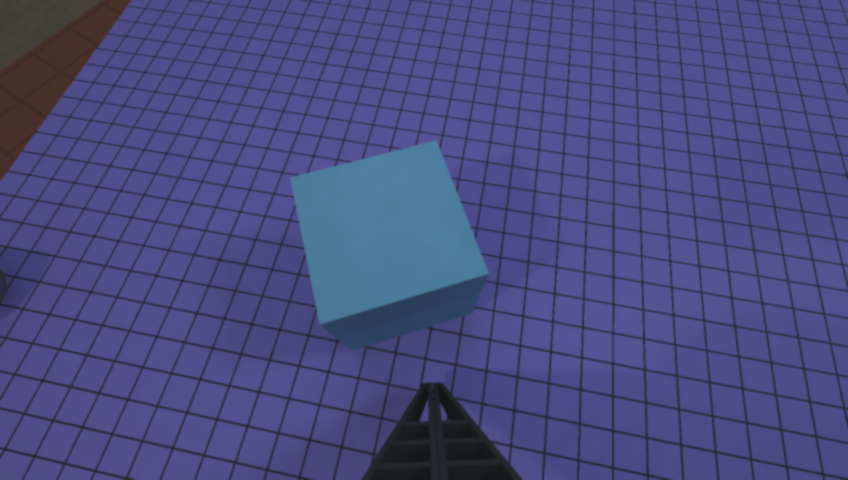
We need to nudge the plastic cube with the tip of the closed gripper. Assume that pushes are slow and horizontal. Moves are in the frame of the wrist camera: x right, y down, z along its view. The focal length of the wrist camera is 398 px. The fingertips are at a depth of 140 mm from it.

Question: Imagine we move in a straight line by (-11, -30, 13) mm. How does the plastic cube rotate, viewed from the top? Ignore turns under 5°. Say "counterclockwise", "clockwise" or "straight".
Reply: straight

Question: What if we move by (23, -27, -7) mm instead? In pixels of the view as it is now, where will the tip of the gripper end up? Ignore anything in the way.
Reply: (502, 316)
